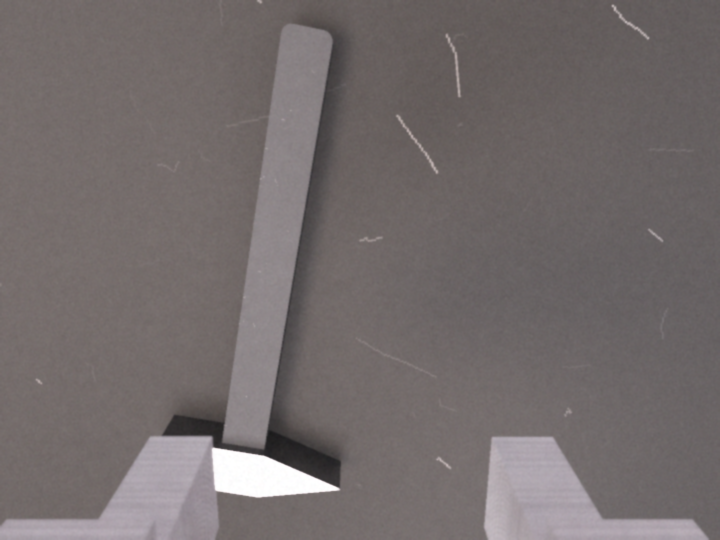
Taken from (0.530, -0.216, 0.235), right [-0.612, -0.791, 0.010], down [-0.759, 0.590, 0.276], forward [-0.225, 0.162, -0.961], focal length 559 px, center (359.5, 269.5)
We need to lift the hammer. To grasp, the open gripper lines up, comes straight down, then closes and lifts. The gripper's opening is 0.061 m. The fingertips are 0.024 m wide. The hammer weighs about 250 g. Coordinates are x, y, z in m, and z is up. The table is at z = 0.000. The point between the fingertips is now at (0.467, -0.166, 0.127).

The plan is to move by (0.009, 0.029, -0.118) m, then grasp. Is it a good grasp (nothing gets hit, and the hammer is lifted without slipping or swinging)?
Yes.

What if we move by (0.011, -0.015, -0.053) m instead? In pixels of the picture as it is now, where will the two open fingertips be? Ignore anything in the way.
(270, 318) and (468, 319)

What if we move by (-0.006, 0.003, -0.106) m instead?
(281, 329) and (430, 330)

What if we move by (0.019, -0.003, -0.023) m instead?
(198, 366) and (436, 367)
